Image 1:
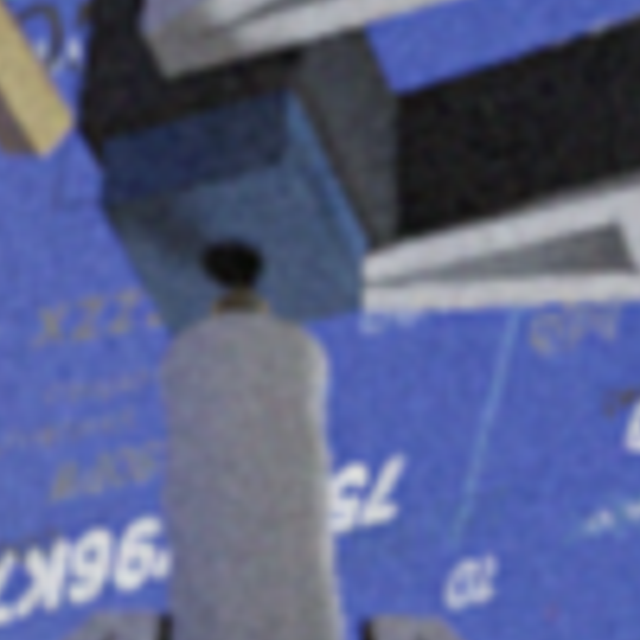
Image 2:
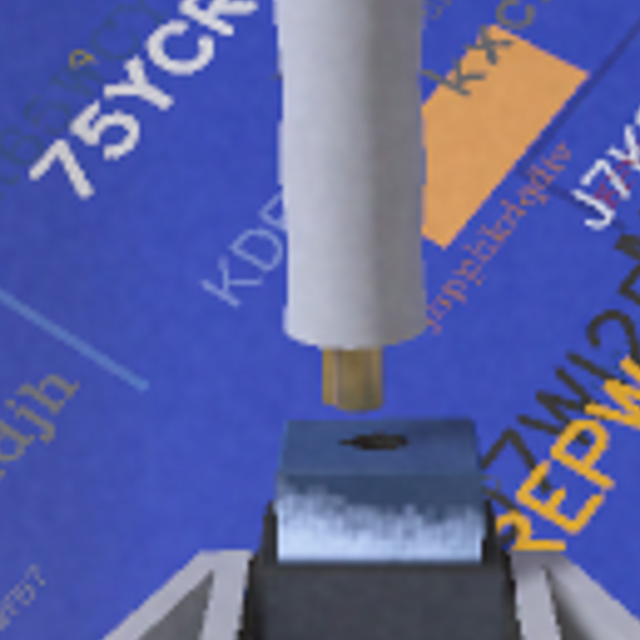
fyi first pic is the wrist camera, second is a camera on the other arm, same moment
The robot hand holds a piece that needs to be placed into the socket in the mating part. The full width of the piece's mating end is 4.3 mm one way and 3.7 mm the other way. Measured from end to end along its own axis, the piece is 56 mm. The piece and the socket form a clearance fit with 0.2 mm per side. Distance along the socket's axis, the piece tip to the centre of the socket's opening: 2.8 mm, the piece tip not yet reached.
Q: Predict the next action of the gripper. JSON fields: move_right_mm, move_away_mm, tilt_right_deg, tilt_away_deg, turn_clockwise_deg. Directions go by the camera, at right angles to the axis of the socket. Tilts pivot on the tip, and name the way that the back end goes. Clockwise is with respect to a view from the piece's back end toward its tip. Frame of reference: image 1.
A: {"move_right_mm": -0.6, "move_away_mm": -1.3, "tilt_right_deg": -4, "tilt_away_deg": 1, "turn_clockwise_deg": -15}
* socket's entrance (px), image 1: [232, 264]
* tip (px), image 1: [239, 308]
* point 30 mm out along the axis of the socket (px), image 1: [212, 615]
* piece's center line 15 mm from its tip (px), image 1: [246, 476]
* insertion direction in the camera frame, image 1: [0.06, -0.78, 0.63]
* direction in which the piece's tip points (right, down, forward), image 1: [-0.01, -0.77, 0.64]
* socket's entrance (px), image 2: [379, 441]
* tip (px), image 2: [358, 404]
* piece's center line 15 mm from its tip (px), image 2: [354, 193]
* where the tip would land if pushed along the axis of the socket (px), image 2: [359, 441]
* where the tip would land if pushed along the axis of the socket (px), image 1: [241, 279]
